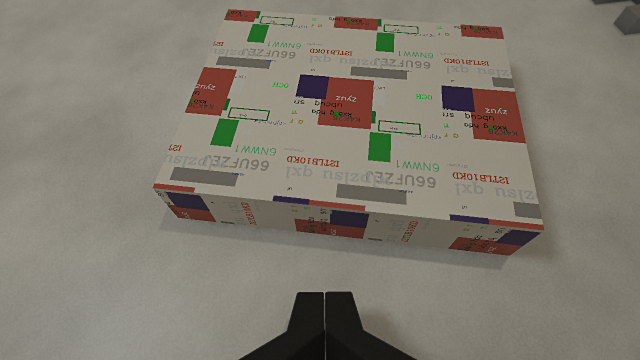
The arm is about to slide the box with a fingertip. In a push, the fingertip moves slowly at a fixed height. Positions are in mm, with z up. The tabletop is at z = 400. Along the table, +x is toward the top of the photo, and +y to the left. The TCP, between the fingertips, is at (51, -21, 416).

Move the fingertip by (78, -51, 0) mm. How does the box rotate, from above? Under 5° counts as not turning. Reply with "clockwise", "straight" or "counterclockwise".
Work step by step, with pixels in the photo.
The push goes from (324, 307) to (438, 123).
In the photo, it goes mostly up.
The center of mass is at (350, 116). Projected to the push's height, it's at (350, 111).
The push's line passes right of the center of mass.
Pushing up, right of the center of mass, turns it counterclockwise.
Answer: counterclockwise

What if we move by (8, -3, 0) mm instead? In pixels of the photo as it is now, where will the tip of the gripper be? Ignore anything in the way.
(333, 283)

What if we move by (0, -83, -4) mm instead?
(569, 308)

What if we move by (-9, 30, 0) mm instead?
(229, 337)

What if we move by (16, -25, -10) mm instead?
(390, 267)
